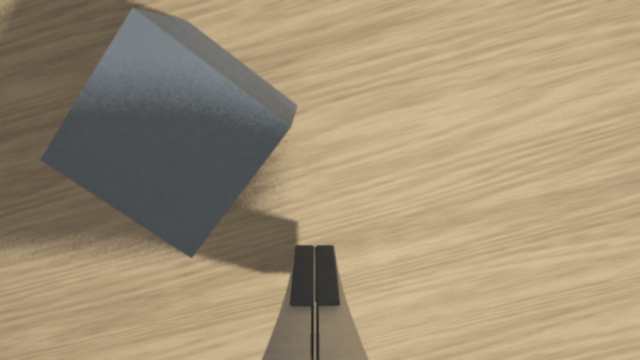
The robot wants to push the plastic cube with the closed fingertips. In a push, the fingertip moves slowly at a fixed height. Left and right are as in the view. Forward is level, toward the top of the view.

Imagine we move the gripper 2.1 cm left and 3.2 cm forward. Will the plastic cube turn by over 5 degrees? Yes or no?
No

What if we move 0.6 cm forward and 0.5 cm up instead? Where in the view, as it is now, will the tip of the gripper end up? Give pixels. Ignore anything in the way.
(314, 262)

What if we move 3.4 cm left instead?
(191, 273)

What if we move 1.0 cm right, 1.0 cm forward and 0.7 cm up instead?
(353, 250)

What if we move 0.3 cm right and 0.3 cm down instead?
(324, 267)

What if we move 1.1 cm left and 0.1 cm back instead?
(274, 276)

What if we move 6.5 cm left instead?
(80, 273)
